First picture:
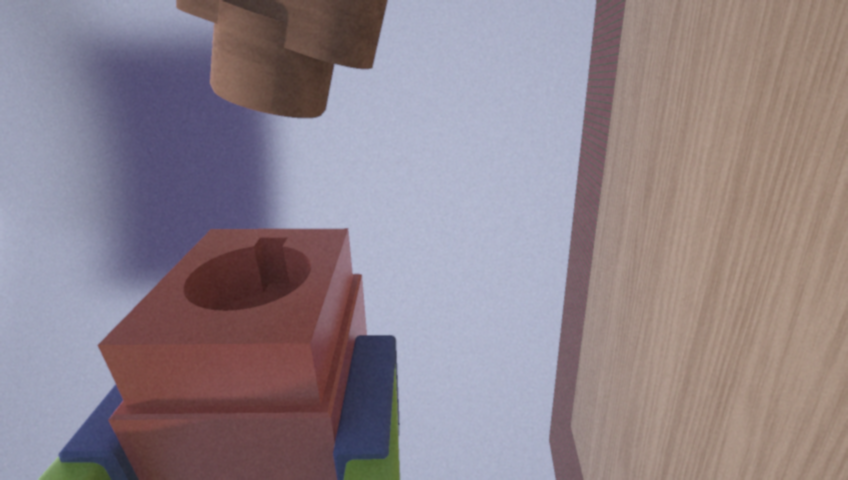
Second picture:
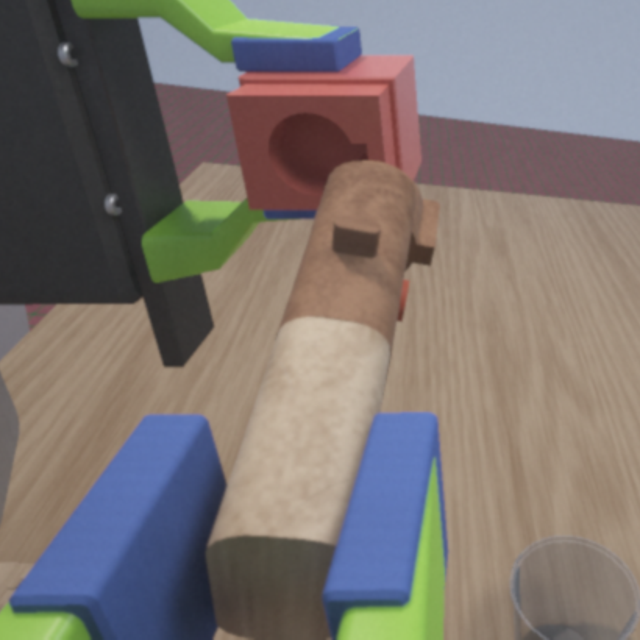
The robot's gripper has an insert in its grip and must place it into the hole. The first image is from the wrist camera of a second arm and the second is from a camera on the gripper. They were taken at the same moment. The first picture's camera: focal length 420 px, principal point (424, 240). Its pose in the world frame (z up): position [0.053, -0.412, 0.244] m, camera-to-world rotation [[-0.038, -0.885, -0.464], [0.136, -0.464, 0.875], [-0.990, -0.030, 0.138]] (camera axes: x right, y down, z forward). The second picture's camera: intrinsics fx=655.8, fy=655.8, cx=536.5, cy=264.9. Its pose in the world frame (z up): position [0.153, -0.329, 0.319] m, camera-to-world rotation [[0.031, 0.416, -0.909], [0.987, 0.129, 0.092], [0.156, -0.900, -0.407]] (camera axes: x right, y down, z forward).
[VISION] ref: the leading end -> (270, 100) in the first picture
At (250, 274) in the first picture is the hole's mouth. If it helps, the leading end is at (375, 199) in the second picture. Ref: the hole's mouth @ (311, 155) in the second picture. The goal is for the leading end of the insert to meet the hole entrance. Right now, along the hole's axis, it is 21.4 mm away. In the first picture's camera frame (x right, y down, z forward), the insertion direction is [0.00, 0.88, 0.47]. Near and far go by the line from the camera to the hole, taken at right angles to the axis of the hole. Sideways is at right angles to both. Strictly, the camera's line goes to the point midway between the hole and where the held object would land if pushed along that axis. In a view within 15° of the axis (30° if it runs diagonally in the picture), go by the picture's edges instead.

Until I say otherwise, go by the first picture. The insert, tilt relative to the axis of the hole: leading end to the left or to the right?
Left

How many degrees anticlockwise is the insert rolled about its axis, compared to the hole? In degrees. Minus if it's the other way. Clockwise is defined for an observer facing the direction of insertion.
-14

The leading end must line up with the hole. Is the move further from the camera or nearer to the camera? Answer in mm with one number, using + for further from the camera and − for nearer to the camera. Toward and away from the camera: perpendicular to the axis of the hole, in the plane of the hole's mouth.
-15.2

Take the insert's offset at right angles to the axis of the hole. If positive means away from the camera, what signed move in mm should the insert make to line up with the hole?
-15.2 mm

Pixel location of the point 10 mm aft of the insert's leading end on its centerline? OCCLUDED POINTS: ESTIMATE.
(279, 32)

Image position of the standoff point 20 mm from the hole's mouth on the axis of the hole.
(218, 136)

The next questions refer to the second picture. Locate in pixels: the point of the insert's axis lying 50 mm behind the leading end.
(315, 451)

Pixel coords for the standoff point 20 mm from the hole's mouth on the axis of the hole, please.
(279, 188)

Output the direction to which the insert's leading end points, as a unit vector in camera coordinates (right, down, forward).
[-0.03, -0.69, 0.73]

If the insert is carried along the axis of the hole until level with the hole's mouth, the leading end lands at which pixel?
(395, 161)

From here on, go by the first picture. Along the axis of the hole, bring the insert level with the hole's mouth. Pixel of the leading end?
(290, 223)

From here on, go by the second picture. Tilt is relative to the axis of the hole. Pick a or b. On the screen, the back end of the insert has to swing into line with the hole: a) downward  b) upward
b

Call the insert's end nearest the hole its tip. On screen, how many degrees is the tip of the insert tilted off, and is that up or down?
17°, up

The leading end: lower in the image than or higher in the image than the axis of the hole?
Lower

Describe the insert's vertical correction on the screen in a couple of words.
Move it up
